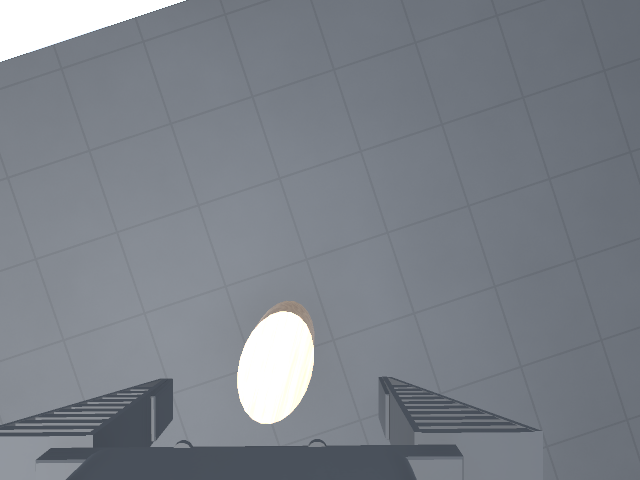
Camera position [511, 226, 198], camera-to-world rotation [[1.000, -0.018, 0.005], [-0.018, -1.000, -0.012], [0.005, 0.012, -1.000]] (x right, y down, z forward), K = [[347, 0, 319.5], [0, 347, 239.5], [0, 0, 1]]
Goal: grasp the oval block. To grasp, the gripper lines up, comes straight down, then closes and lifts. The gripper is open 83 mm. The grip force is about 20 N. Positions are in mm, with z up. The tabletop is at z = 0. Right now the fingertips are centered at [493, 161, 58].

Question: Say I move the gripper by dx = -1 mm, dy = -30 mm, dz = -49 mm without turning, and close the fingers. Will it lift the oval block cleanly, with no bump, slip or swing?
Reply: No.

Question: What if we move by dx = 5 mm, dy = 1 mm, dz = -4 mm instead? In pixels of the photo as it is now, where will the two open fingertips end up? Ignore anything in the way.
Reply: [189, 390] and [387, 388]

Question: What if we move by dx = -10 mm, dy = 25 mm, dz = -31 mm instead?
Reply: [177, 320] and [346, 319]
